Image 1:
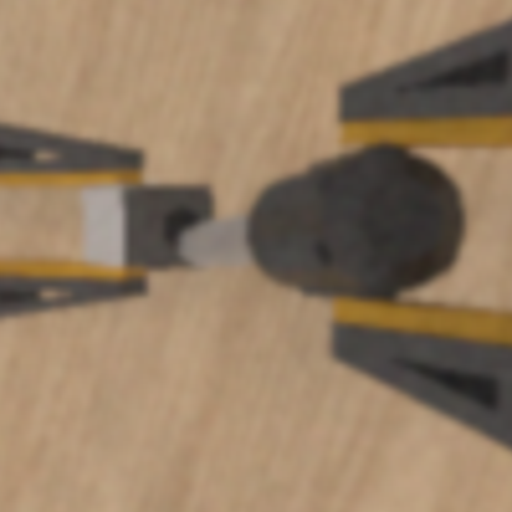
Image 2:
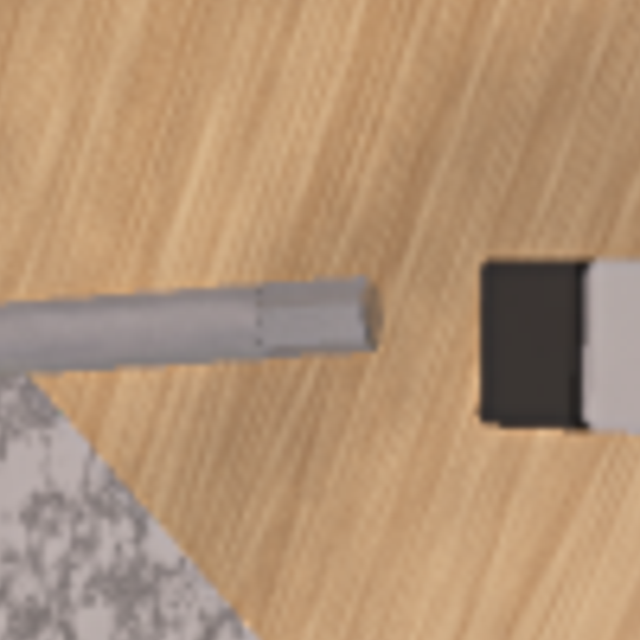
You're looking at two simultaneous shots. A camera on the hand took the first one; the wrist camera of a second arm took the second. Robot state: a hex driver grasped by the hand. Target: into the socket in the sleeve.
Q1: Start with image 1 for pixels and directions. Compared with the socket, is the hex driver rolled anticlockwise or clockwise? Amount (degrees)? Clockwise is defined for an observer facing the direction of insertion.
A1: Can't tell exactly from this view: somewhere between 36° clockwise and 3° clockwise. A closer look or another angle would help.
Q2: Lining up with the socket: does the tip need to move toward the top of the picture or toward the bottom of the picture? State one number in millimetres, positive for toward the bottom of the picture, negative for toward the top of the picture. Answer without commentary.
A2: -3
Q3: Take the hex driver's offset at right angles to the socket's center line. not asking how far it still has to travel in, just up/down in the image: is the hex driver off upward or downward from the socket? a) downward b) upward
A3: a
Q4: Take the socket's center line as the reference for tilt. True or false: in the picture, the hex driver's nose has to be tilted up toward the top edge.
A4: True
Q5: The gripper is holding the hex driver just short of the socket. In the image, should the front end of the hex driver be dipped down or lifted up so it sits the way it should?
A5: up
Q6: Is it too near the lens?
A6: Yes
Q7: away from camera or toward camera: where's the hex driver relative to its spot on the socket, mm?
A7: toward camera, 3 mm
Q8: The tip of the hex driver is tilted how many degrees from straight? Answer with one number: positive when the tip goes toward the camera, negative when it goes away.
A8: -21°
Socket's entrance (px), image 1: (181,227)
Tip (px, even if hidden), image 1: (199,245)
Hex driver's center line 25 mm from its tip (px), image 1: (225,242)
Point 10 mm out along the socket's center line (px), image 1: (211,229)
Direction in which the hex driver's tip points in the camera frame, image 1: [-0.01, 0.07, 1.00]
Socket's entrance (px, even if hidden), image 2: (517,342)
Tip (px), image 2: (375,313)
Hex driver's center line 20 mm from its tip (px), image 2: (165,328)
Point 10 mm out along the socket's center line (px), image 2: (420,340)
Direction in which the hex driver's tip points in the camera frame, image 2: [0.94, -0.07, -0.32]
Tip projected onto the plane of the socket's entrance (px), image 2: (495,315)
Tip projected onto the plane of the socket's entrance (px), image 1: (163,242)
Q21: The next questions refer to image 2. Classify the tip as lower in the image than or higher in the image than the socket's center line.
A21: Higher
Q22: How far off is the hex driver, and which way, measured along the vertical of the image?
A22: 2 mm toward the top
